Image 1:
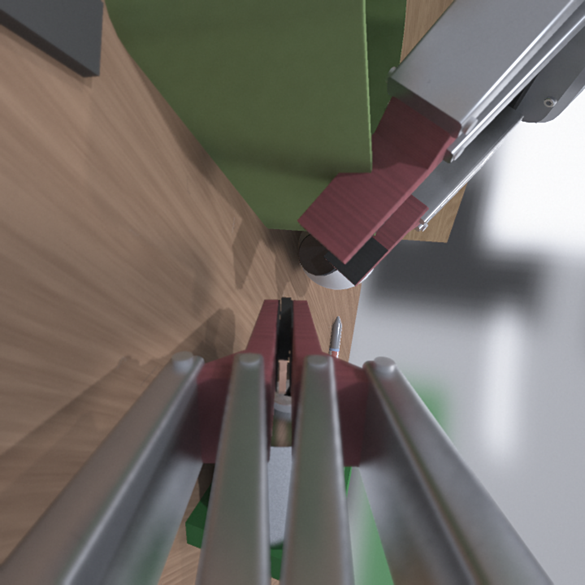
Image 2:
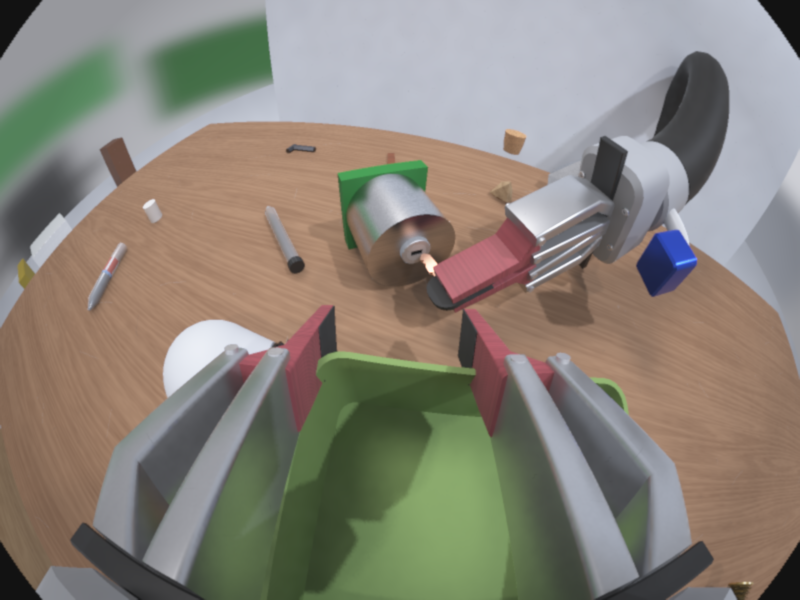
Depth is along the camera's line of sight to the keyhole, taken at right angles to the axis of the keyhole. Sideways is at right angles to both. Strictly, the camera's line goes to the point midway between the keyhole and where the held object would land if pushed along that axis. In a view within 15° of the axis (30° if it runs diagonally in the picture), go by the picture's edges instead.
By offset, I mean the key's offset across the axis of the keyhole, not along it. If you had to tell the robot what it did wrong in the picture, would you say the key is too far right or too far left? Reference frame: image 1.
I'd say it's too far left.
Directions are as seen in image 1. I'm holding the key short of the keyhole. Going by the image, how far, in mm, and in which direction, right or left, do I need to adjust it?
3.3 mm, right
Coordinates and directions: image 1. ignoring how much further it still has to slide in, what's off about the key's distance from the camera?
it's too close
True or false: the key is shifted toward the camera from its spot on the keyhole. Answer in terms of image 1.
True
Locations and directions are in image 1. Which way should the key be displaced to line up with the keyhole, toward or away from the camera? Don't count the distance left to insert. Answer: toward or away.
away
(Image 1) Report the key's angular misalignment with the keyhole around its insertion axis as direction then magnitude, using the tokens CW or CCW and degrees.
CCW 18
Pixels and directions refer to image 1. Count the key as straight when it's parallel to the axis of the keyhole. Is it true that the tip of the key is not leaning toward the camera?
Yes
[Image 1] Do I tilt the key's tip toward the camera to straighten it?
Yes.
